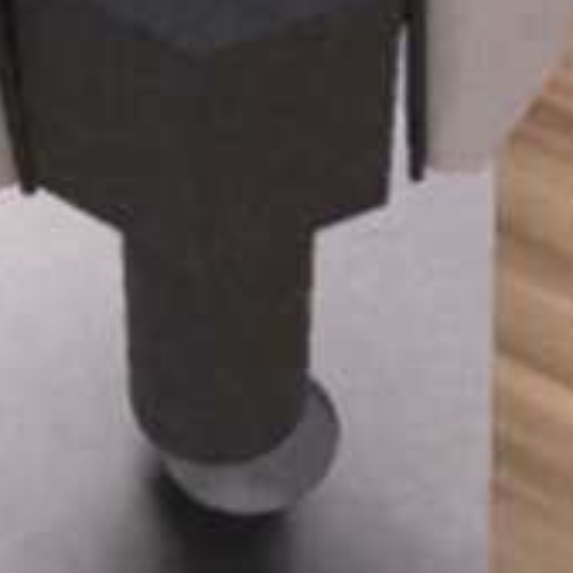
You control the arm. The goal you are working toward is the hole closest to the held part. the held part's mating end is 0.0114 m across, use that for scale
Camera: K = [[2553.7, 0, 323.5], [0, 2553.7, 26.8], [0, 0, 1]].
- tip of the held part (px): (218, 389)
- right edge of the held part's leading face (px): (308, 389)
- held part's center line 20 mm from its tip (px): (217, 192)
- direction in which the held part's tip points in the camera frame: [-0.03, 0.67, 0.74]
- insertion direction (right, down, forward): [-0.03, 0.62, 0.78]
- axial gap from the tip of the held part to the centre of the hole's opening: 5 mm
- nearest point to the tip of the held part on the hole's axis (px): (249, 389)
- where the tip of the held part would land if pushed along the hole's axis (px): (218, 431)

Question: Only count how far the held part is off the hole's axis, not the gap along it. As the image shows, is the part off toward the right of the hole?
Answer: No

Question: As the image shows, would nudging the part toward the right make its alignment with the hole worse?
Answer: No

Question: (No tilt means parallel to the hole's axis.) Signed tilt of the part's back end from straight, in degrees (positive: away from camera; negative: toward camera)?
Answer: +4°

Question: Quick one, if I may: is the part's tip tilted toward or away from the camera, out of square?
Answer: Toward
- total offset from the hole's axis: 2 mm
